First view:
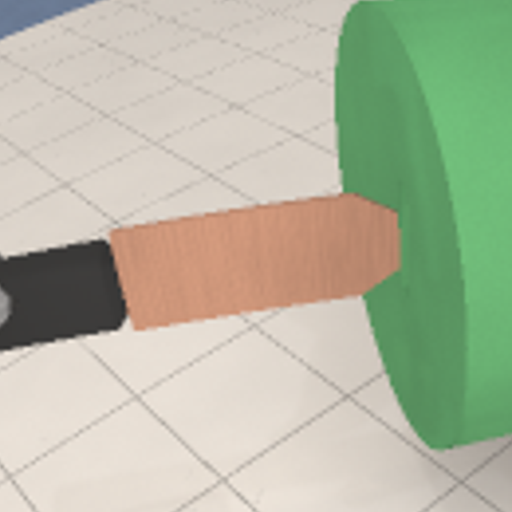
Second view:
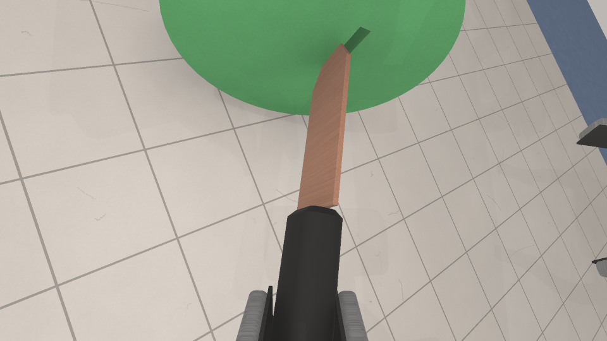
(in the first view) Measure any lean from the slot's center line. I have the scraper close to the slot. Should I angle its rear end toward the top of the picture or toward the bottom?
Bottom
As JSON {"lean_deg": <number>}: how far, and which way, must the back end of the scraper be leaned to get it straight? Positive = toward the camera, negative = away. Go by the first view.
{"lean_deg": 4.1}
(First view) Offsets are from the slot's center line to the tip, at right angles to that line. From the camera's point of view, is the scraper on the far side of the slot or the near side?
The far side
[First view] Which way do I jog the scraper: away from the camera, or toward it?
toward
